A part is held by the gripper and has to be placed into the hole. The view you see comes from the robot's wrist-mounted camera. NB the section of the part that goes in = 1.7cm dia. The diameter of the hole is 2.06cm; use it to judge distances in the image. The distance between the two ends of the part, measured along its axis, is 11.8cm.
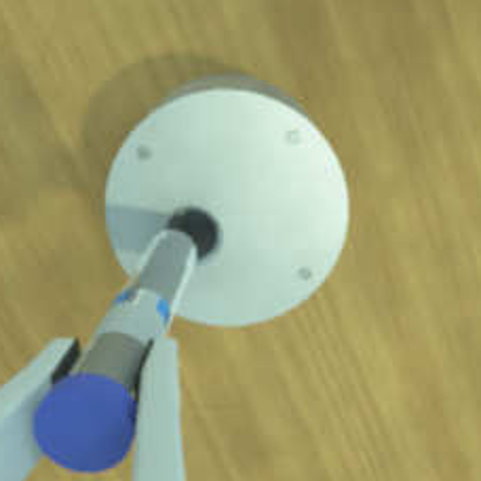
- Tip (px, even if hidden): (173, 252)
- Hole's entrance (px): (190, 237)
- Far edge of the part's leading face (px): (168, 271)
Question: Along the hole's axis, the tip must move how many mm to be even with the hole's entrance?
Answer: Can't tell exactly at this size: about 6 to 35 mm. A closer look would help.
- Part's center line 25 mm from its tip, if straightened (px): (166, 275)
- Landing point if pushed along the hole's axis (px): (177, 236)
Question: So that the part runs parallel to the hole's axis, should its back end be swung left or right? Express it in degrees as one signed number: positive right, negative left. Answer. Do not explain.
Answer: 3.8
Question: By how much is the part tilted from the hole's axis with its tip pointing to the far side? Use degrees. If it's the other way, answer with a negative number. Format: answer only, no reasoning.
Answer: -1.1
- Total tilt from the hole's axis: 4.0 degrees
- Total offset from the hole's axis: 5 mm
